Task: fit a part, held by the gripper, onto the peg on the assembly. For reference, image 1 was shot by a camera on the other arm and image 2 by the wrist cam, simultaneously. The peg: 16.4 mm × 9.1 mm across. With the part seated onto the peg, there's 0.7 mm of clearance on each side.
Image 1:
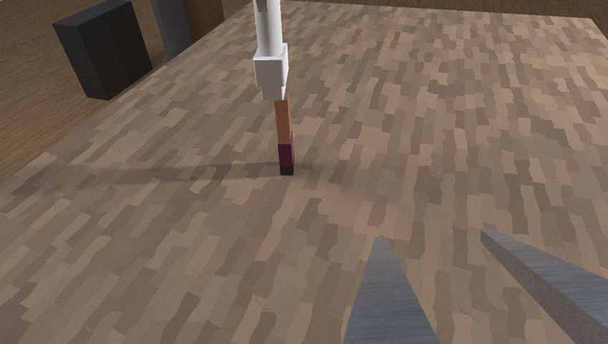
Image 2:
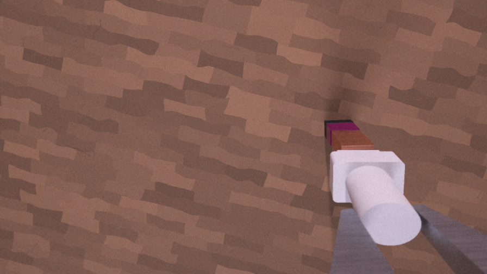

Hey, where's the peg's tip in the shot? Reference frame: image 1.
(281, 94)

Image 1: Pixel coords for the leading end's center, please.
(274, 93)

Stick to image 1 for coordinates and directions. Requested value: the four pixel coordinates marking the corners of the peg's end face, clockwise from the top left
(276, 88), (288, 88), (287, 100), (274, 100)

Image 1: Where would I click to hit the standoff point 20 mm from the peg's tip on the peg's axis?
(279, 67)

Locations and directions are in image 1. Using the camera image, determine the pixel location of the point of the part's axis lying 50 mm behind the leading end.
(268, 18)

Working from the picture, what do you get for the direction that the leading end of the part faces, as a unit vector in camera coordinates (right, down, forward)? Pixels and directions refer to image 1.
[0.03, 0.79, 0.61]

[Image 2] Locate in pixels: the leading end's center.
(357, 163)

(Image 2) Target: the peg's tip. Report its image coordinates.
(357, 153)

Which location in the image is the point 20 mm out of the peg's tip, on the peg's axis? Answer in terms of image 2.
(366, 165)

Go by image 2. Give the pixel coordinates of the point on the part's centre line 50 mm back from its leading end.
(377, 200)

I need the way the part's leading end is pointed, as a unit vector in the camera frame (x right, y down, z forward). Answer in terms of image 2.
[0.14, -0.22, 0.96]

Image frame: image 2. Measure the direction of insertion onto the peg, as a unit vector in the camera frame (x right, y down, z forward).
[0.09, -0.22, 0.97]

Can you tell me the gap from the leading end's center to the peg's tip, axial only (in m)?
0.0007 m

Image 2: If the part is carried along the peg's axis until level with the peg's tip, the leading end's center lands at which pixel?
(357, 162)

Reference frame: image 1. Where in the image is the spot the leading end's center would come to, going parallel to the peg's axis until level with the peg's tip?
(274, 94)

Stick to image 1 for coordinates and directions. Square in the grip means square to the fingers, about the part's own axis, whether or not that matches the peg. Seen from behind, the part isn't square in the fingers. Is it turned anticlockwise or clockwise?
clockwise

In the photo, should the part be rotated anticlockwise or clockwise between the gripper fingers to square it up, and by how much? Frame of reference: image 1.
It should be rotated 2.8° anticlockwise between the fingers.

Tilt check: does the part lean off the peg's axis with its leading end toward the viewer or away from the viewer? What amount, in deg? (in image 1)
toward, 2.8°

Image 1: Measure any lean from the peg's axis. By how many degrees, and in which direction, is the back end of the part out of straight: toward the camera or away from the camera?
2.8°, away from the camera
